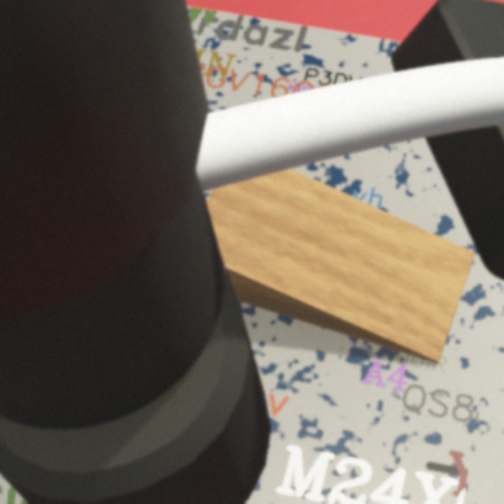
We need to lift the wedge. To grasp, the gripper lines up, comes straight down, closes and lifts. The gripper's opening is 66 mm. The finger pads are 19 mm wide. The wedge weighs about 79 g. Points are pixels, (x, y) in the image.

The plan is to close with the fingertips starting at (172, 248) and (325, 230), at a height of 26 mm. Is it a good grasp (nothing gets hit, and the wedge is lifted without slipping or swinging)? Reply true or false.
false
